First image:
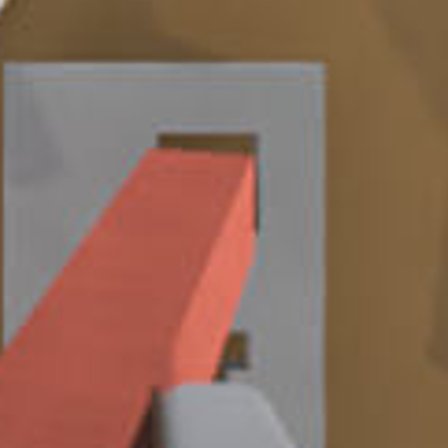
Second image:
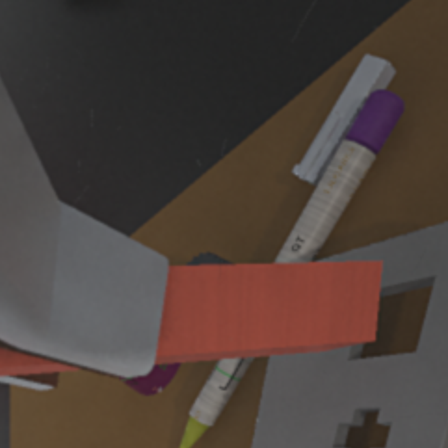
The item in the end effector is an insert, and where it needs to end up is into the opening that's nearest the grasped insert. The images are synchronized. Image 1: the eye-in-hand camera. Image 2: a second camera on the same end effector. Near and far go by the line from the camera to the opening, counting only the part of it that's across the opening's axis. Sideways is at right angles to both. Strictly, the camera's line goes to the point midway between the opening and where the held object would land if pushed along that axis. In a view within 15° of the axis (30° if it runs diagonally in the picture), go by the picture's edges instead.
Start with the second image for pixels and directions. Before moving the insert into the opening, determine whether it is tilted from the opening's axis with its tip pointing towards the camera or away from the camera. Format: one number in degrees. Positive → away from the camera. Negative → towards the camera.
-7
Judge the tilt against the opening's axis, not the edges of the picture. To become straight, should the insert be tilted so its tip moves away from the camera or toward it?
It should be tilted so its tip moves away from the camera.
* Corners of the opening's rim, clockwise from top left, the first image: (157,132), (258,132), (258,233), (157,233)
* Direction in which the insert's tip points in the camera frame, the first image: [0.27, -0.23, 0.93]
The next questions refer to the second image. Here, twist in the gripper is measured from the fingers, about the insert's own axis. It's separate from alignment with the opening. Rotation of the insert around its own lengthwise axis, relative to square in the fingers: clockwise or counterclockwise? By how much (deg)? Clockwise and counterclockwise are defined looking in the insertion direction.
2° counterclockwise
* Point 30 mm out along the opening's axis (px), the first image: (227,218)
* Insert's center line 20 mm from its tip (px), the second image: (278,313)
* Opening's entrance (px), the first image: (208,183)
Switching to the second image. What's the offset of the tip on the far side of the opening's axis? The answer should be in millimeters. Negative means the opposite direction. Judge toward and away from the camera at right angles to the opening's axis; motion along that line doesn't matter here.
1.6
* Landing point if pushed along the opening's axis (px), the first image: (194,186)
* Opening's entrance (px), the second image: (388,320)
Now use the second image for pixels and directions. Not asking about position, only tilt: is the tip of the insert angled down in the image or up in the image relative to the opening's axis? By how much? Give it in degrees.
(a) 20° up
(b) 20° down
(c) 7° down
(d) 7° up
a
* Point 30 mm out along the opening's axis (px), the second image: (321,283)
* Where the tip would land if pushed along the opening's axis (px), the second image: (378,325)
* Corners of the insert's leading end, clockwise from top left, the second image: (327,281), (382,260), (375,340), (322,351)
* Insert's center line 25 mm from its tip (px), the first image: (162,279)
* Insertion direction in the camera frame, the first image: [0.00, 0.00, 1.00]
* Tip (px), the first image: (201,201)
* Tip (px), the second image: (350,309)
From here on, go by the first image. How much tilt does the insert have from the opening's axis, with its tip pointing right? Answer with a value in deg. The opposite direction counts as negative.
16
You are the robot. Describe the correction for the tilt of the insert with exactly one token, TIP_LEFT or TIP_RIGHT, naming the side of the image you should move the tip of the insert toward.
TIP_LEFT
